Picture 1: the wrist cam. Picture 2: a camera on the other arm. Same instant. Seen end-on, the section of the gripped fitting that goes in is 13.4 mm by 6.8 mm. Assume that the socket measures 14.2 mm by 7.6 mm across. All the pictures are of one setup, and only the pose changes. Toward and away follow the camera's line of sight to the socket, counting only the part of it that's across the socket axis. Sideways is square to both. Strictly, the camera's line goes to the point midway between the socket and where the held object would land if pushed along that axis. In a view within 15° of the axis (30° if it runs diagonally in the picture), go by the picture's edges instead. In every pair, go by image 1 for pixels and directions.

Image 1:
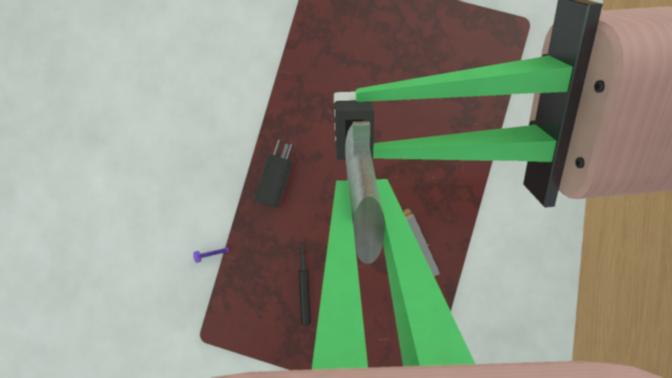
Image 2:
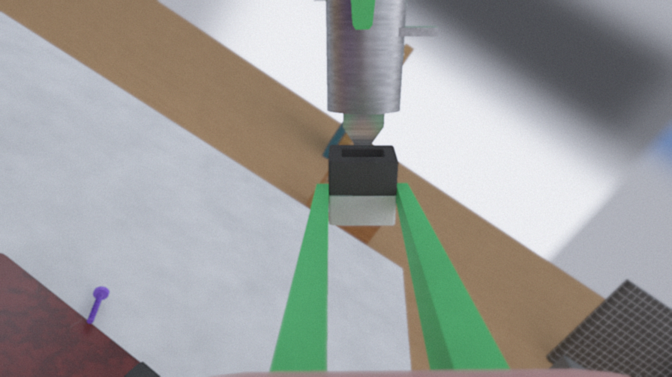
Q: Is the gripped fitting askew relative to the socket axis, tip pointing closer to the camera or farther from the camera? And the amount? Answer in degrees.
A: 0°

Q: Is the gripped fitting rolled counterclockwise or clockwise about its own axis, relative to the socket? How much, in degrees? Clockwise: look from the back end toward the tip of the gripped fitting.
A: 0°

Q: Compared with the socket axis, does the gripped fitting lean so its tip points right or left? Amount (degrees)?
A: 0°

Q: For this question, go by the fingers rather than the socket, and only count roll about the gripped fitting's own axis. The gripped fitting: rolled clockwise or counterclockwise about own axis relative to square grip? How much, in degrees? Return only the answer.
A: 0°

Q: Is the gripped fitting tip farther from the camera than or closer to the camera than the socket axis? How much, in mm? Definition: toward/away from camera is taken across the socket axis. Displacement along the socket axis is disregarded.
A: 0.0 mm

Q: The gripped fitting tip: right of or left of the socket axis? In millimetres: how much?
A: 0.0 mm

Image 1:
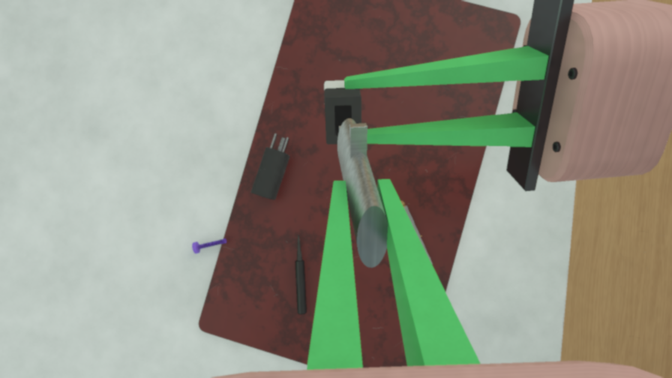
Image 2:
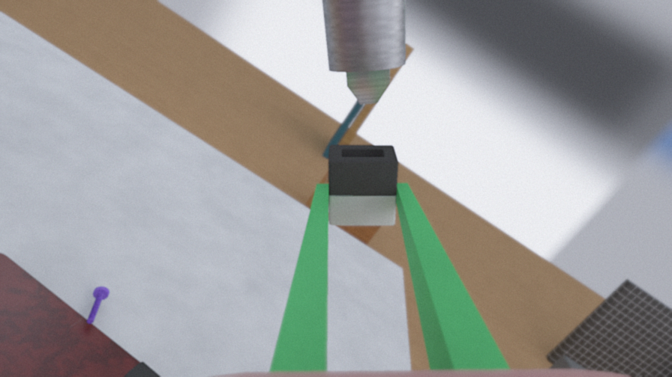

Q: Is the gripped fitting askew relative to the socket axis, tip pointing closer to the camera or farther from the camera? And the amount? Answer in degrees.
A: closer, 5°

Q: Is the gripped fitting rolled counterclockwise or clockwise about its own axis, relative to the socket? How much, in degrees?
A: 0°

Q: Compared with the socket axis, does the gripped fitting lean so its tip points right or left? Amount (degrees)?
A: left, 4°

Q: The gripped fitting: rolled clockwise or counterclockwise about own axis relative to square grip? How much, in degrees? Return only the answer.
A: 0°

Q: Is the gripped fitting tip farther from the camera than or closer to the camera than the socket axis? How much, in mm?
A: closer, 1.7 mm

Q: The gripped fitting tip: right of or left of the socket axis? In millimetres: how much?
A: right, 0.5 mm

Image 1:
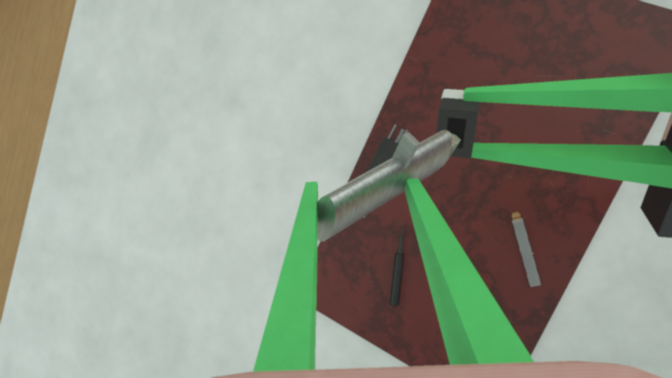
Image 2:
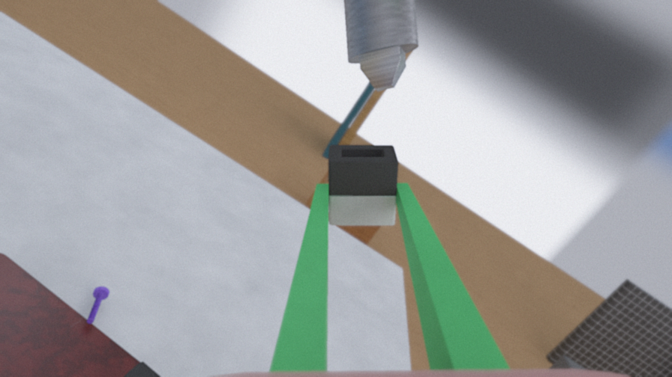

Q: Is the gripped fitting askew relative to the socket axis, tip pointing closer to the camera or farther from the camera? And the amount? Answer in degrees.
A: closer, 5°

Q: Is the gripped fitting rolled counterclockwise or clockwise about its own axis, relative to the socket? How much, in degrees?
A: clockwise, 24°

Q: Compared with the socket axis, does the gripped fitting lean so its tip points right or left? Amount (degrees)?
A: right, 33°

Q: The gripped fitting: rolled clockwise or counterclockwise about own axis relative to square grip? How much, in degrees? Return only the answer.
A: clockwise, 20°

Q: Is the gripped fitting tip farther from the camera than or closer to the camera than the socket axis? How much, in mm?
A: closer, 6.5 mm

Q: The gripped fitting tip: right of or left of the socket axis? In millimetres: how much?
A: right, 0.4 mm

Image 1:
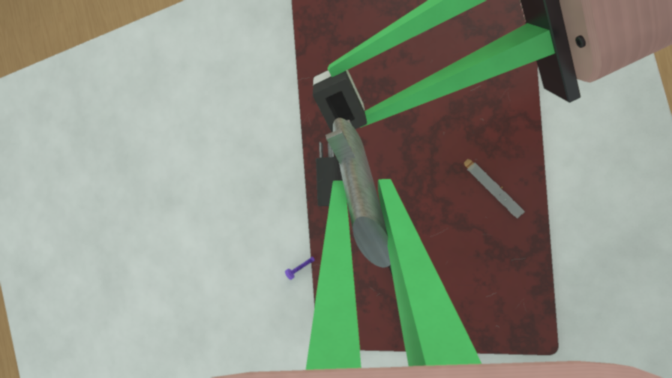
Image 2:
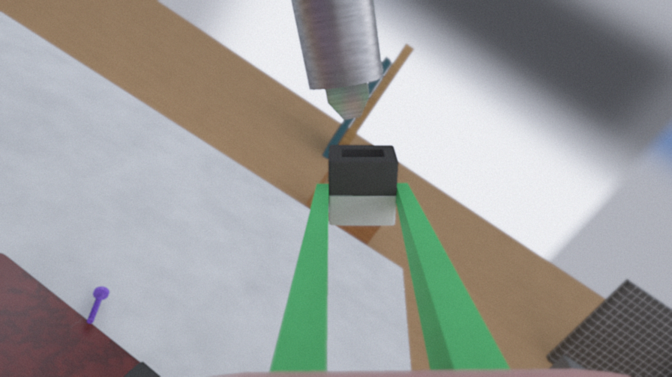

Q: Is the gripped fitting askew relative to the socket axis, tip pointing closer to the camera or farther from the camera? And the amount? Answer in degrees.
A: closer, 9°

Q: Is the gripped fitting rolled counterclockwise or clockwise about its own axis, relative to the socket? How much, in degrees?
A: clockwise, 1°

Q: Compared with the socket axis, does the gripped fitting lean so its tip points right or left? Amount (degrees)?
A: left, 4°

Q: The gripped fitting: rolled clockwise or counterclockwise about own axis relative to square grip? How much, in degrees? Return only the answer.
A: counterclockwise, 23°

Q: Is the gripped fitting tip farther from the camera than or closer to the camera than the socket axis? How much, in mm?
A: farther, 3.5 mm

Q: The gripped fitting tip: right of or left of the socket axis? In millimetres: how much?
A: right, 1.5 mm

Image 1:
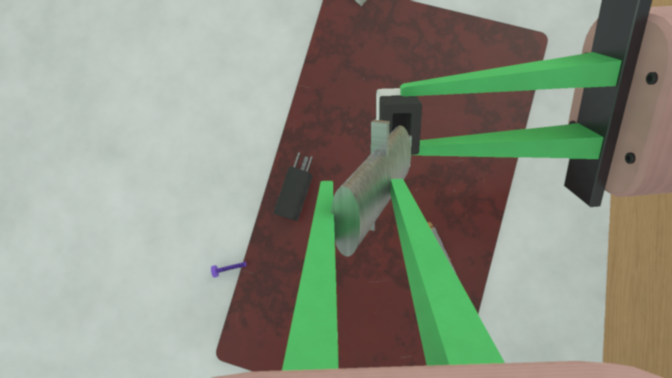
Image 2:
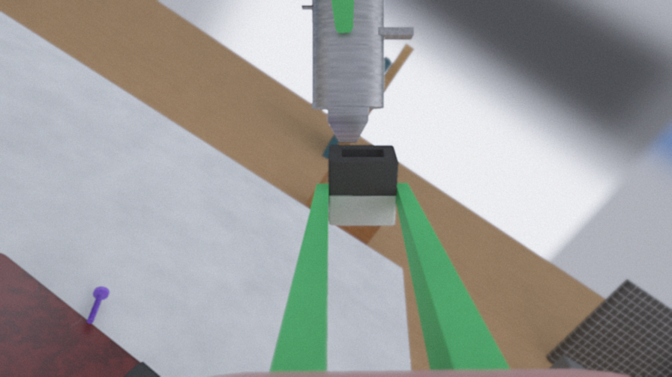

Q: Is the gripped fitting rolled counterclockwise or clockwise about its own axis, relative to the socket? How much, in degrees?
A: 0°

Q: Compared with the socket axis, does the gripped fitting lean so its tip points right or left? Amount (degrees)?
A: right, 23°

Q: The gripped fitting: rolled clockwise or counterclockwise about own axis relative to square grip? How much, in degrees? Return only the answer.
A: 0°

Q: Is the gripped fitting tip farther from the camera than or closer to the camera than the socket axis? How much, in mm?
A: farther, 5.2 mm

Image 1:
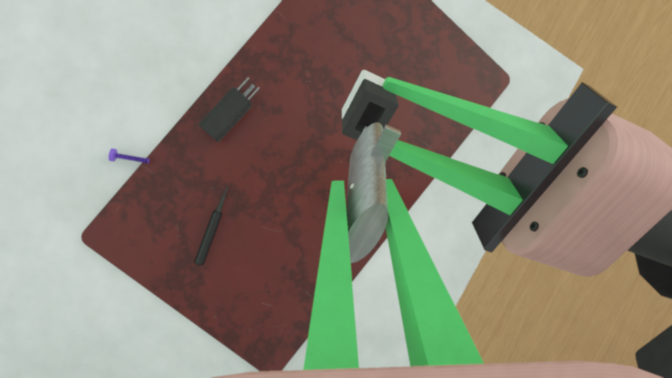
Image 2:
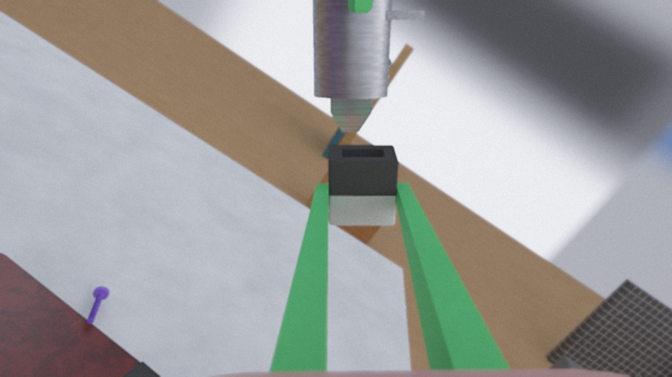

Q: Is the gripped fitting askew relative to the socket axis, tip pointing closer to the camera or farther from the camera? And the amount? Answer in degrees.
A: farther, 2°

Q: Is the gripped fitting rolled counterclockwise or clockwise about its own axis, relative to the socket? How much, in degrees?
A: counterclockwise, 2°

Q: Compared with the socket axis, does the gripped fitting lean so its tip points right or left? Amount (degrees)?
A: right, 3°

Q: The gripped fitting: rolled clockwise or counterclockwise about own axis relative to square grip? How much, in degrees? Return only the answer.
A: clockwise, 25°

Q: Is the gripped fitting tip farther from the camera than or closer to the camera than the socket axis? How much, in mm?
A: farther, 3.6 mm

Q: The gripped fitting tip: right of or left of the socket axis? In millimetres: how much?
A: left, 2.2 mm
